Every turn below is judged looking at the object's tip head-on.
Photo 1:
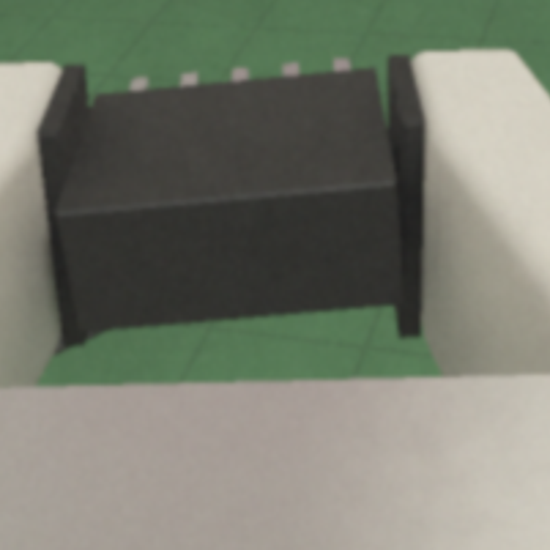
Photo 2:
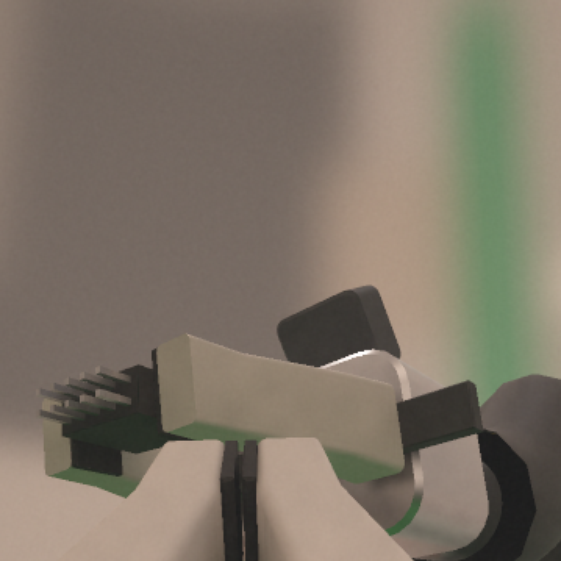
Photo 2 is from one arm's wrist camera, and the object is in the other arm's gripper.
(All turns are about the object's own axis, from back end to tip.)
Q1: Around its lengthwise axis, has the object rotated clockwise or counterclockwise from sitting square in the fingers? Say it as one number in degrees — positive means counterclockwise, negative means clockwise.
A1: -4
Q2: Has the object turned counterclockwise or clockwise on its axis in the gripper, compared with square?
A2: clockwise
